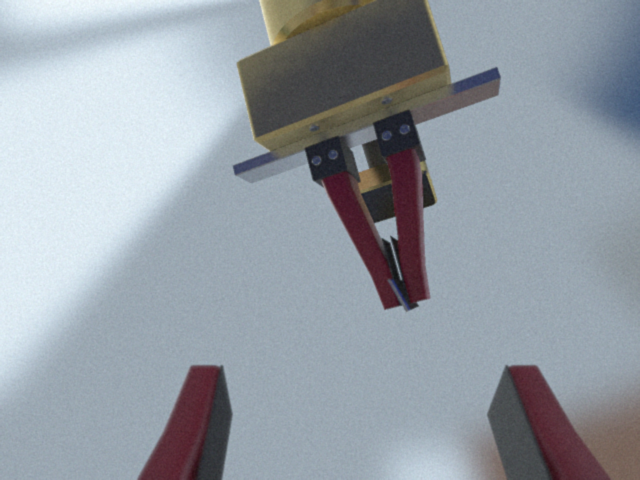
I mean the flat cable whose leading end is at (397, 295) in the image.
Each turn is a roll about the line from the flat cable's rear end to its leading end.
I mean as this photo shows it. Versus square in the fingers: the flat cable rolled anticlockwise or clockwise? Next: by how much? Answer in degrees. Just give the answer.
15° anticlockwise

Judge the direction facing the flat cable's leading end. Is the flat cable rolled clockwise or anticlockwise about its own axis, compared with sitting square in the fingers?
anticlockwise
